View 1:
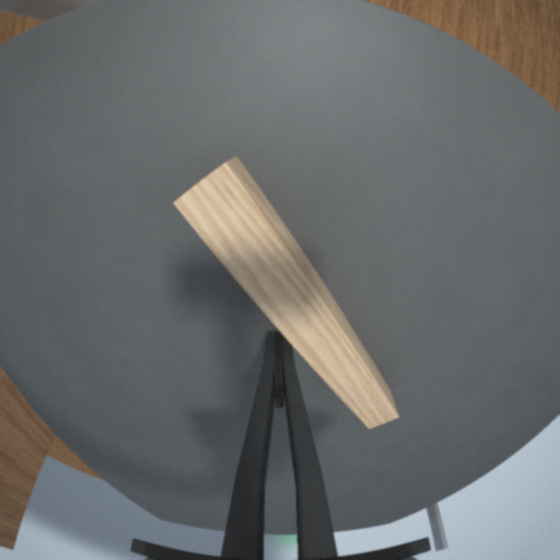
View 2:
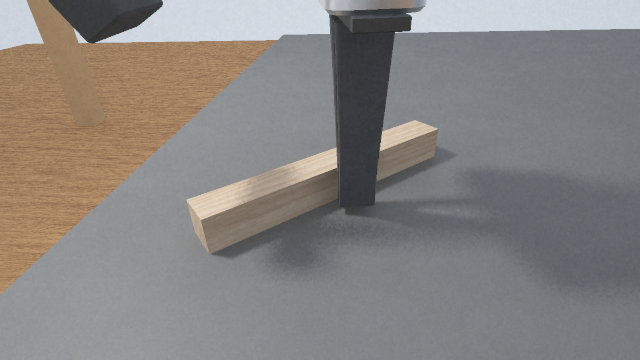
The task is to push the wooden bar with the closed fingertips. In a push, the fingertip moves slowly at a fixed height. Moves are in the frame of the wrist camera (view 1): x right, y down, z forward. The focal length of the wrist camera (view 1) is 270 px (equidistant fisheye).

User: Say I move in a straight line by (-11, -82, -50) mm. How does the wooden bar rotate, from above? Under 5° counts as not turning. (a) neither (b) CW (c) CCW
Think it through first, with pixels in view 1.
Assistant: The push goes from (279, 346) to (254, 181).
In view 1, it goes mostly up.
The center of mass is at (326, 336). Projected to the push's height, it's at (324, 328).
The push's line passes left of the center of mass.
Pushing up, left of the center of mass, turns it clockwise.
Answer: b
